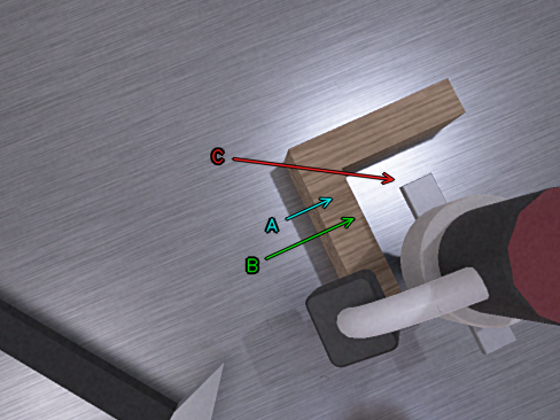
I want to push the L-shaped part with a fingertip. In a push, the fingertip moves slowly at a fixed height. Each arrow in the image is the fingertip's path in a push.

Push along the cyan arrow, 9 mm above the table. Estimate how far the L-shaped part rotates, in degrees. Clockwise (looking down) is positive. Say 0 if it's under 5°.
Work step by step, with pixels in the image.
The push goes from (286, 219) to (330, 199).
In the image, it goes mostly right.
The center of mass is at (360, 183).
The push's line passes through the center of mass.
Pushing right, through the center of mass, slides it with almost no turn.
Answer: 0
